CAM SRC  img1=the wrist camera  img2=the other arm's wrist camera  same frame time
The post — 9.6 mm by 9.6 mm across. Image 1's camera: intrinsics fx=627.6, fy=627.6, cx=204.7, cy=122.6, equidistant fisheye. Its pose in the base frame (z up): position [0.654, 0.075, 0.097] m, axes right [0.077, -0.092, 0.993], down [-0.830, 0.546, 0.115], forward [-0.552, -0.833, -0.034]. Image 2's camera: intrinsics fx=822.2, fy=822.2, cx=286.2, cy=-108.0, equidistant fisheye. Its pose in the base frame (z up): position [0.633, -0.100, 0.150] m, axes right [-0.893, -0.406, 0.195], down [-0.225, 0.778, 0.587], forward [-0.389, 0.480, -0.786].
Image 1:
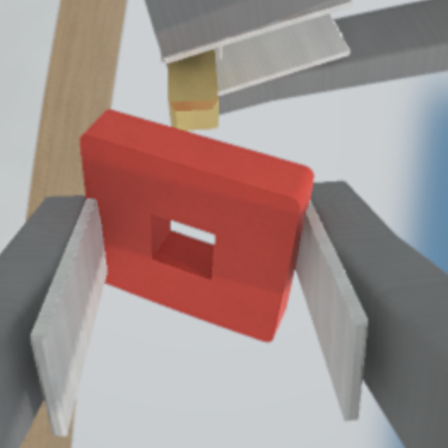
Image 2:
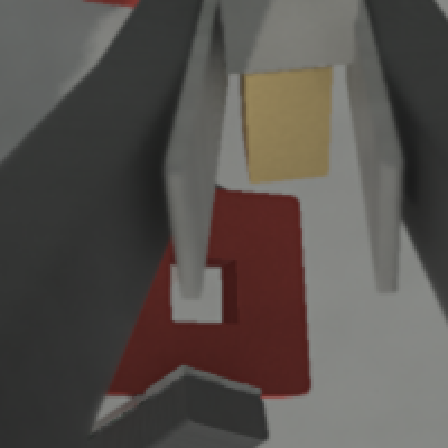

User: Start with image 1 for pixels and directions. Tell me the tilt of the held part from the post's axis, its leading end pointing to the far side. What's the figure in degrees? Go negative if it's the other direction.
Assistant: 22
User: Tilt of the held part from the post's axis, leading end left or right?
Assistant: Right
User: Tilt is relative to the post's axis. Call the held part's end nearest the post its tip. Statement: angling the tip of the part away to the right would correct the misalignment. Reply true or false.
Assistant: false
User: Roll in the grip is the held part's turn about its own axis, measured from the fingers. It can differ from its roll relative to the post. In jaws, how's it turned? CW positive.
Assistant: +5°
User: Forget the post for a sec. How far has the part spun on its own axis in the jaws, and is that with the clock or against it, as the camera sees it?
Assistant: 5 degrees with the clock
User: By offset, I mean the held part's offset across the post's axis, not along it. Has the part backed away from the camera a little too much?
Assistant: No
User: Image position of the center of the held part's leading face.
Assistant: (200, 217)
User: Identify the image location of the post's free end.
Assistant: (194, 120)
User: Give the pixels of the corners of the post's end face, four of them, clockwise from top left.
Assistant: (175, 111), (212, 109), (212, 129), (177, 131)
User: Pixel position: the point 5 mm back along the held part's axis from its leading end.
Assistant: (187, 238)
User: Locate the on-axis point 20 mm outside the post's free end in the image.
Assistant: (199, 214)
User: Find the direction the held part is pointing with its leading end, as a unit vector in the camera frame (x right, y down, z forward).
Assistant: [0.39, -0.53, 0.75]
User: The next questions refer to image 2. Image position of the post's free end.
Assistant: (284, 160)
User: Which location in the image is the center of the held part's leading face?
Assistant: (205, 289)
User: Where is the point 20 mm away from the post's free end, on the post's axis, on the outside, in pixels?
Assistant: (284, 255)
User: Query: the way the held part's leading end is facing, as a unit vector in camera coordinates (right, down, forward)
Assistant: [0.39, -0.58, -0.71]
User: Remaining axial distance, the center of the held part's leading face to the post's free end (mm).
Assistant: 26.0 mm
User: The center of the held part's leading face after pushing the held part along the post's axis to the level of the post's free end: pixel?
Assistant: (190, 170)
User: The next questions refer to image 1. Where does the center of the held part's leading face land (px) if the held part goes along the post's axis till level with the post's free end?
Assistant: (193, 83)
